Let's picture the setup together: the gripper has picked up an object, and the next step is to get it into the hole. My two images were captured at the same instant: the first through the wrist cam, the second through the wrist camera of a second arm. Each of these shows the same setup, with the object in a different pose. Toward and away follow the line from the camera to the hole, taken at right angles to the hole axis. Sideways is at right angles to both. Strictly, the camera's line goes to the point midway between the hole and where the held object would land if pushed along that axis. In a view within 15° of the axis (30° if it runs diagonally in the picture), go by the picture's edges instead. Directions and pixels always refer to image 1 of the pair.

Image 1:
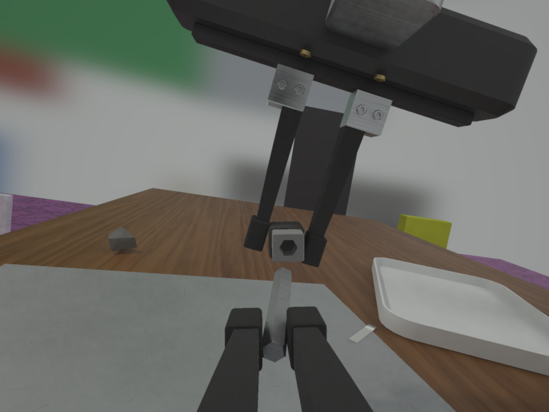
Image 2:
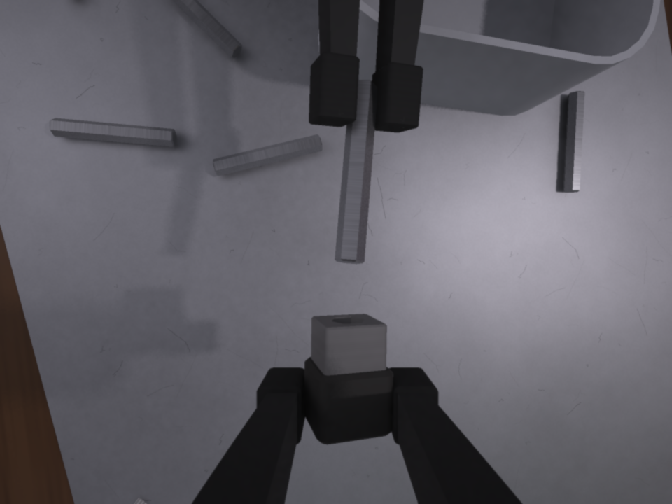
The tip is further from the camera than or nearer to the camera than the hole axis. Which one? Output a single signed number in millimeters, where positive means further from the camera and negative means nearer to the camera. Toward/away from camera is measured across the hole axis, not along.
7.3
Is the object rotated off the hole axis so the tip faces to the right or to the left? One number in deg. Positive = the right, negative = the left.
8
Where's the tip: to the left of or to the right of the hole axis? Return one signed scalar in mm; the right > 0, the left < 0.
-4.7
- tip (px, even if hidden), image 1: (283, 274)
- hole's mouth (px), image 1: (288, 247)

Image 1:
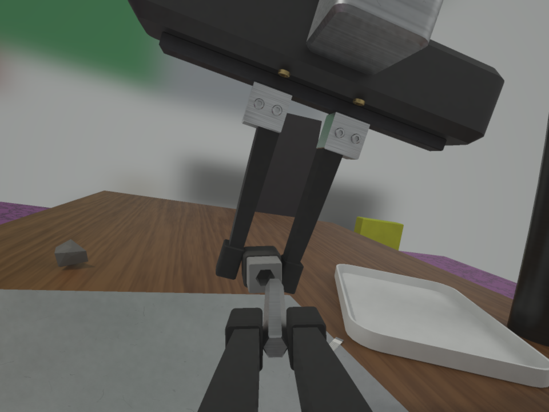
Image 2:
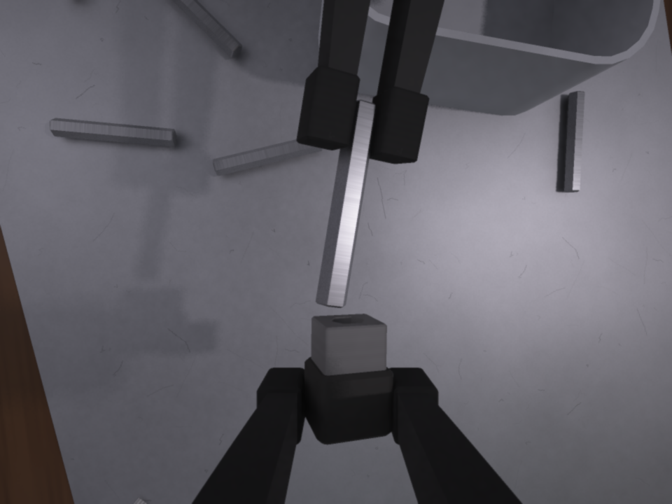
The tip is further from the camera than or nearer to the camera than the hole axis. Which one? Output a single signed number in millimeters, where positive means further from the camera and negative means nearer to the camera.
3.6
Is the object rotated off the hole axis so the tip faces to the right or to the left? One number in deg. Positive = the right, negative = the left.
8
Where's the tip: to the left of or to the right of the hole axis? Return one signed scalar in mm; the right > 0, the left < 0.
2.2
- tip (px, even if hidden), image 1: (274, 285)
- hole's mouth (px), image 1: (265, 277)

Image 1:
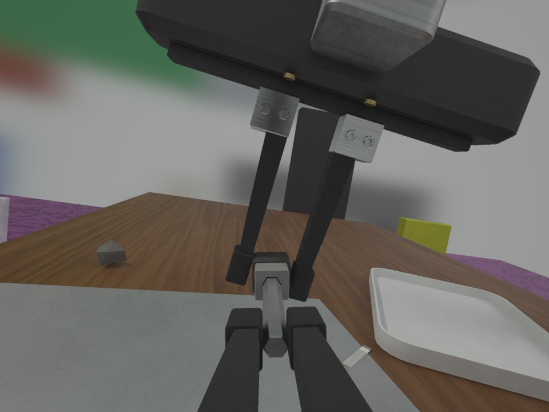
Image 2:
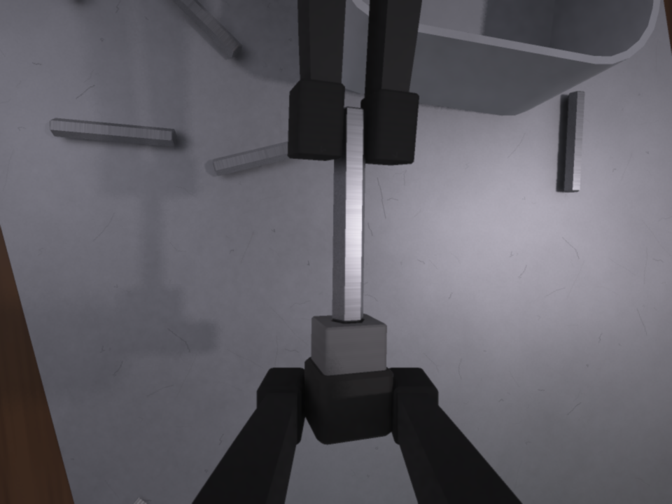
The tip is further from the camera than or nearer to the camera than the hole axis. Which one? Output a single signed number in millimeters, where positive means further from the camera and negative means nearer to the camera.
0.0
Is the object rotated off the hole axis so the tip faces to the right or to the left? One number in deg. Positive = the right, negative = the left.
0
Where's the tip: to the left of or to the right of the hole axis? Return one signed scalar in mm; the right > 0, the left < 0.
0.0
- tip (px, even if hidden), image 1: (271, 285)
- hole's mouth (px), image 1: (271, 285)
